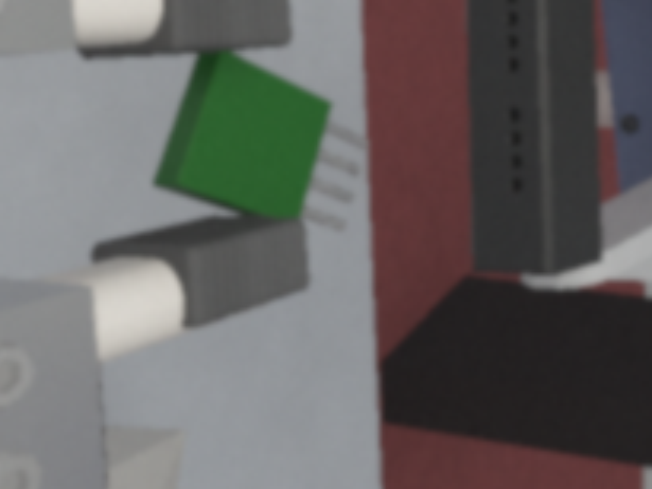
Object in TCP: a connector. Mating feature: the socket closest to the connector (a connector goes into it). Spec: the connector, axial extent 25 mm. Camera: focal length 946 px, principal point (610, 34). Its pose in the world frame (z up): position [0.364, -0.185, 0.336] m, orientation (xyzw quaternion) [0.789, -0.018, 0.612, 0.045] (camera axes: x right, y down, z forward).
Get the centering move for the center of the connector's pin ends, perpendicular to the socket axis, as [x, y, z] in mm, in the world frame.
[-0.4, 3.3, 3.2]
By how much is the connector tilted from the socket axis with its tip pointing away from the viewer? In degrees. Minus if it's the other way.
-1
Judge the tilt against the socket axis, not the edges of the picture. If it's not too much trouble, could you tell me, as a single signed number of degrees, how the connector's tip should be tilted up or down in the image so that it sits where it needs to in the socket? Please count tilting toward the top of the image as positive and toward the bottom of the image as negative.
+21°
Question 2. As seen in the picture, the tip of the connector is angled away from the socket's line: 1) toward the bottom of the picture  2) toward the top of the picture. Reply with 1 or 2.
1
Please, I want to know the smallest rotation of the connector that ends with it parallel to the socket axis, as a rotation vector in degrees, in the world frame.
[-4, 5, 20]
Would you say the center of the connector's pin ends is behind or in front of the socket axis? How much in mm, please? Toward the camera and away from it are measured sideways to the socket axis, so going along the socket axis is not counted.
Behind, 3.8 mm
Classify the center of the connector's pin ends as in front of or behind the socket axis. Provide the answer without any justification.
Behind
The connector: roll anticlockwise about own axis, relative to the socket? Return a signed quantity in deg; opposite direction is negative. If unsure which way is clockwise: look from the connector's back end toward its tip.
0
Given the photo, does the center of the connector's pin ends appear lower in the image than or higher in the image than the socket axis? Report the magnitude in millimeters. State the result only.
Lower, 2.6 mm
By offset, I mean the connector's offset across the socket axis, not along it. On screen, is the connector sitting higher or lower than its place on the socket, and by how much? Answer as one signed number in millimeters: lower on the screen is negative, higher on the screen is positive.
-2.6 mm
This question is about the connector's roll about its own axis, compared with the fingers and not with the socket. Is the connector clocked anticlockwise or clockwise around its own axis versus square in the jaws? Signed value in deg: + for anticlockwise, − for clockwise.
1
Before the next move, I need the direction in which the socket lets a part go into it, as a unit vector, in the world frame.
[0.96, -0.13, 0.25]
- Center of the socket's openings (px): (514, 149)
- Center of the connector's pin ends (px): (353, 184)
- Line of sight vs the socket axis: 34°
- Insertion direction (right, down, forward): [0.47, 0.06, 0.88]
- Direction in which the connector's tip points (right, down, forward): [0.49, 0.41, 0.77]
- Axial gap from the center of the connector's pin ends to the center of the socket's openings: 30.3 mm
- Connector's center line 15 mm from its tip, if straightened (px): (256, 194)
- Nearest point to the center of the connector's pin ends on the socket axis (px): (375, 160)
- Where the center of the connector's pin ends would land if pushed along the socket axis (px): (495, 169)
